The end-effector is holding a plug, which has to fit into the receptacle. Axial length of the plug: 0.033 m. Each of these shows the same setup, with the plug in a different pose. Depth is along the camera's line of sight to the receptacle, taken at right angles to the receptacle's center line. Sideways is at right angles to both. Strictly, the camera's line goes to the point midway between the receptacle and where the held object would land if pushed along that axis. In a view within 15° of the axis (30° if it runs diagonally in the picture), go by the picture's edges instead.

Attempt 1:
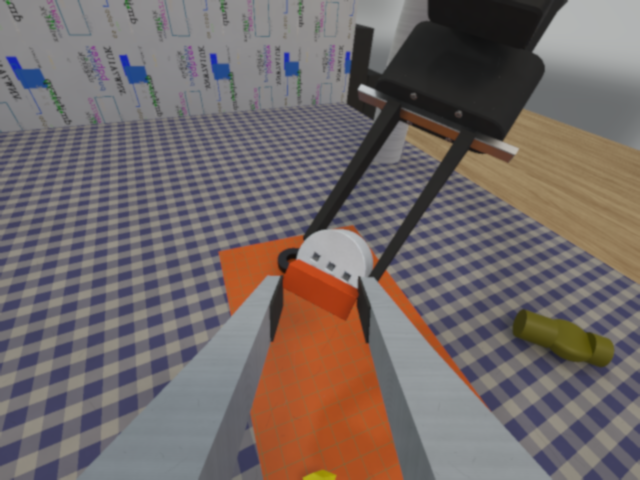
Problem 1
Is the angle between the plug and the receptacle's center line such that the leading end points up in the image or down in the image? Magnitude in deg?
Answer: 6° up
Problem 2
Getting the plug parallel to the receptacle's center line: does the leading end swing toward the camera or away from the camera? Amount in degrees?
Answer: 6° toward
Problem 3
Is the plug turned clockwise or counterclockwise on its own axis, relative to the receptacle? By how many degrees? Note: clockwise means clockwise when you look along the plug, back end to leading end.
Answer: 4° counterclockwise
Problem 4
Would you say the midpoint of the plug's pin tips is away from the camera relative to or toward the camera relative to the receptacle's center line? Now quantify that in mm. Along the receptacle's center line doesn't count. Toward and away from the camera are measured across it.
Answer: 3 mm toward
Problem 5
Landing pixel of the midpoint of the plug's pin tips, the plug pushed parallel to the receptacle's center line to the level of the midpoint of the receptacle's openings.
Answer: [337, 273]

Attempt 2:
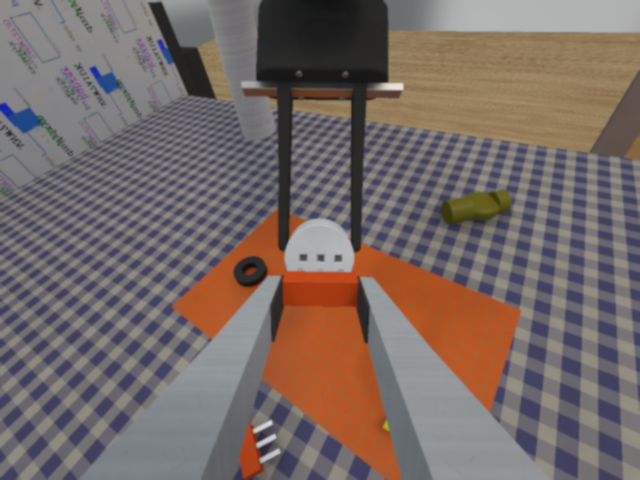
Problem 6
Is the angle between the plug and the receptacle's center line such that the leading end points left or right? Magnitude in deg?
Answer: 0°
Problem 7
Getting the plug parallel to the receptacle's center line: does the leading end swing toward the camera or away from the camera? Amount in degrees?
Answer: 0°
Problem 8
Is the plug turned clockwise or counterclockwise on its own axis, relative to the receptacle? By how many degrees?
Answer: 0°
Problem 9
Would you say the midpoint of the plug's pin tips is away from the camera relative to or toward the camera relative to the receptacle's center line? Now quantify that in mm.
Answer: 0 mm
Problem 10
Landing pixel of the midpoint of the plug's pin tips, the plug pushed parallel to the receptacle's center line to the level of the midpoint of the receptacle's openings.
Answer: [320, 258]

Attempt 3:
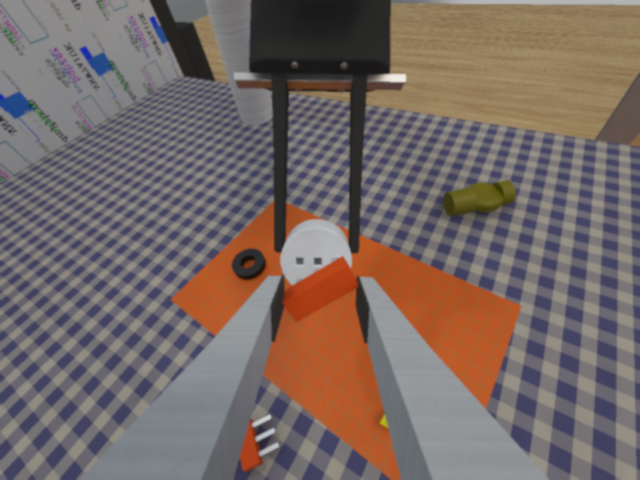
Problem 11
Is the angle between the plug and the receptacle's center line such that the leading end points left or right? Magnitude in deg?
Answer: 5° left
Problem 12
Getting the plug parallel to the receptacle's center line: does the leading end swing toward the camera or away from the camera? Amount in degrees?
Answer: 3° toward
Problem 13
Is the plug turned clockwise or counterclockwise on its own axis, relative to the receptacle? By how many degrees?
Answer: 31° counterclockwise
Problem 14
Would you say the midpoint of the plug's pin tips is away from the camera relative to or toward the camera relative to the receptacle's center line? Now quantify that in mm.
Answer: 2 mm toward
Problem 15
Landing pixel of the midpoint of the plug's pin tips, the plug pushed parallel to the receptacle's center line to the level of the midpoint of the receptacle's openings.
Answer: [317, 259]
